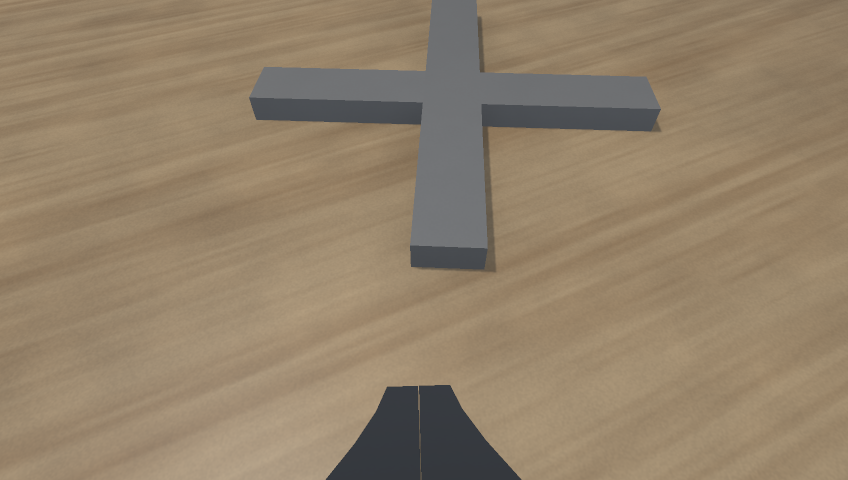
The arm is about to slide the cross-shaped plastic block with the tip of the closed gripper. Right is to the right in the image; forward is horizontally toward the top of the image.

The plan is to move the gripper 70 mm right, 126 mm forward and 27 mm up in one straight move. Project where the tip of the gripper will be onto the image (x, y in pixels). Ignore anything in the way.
(621, 29)

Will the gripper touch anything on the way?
No
